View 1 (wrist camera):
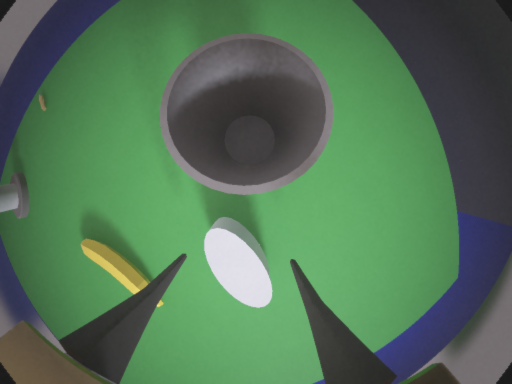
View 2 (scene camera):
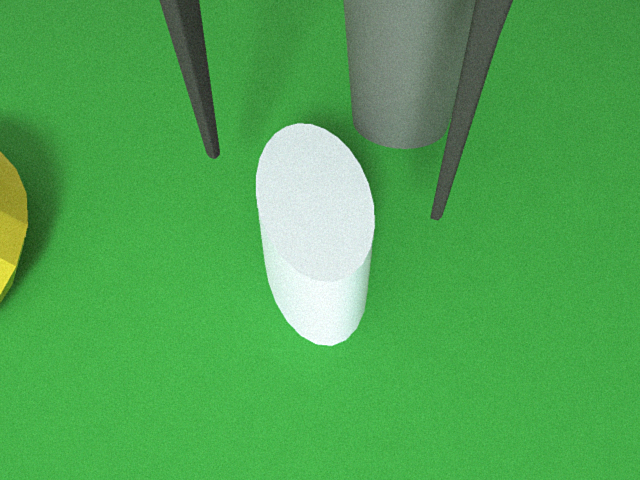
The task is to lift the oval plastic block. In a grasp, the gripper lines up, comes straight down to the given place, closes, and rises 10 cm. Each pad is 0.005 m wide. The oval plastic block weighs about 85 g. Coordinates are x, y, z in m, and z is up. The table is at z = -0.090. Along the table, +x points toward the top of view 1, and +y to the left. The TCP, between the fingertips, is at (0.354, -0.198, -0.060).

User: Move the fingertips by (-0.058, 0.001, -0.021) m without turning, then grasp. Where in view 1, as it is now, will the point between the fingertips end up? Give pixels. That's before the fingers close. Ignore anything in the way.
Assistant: (240, 298)

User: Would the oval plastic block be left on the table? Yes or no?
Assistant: Yes
